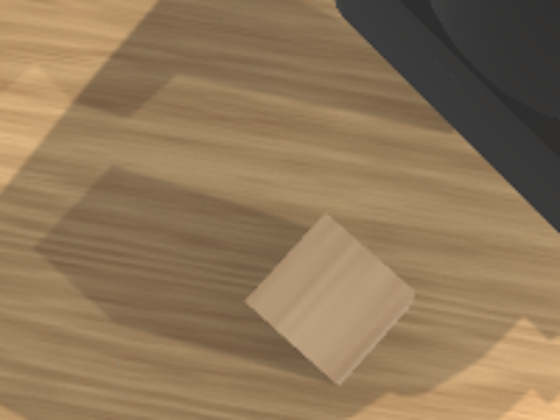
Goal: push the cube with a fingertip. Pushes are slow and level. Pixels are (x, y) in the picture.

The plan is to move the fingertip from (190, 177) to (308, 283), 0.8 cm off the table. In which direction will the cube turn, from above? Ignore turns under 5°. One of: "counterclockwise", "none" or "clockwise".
none
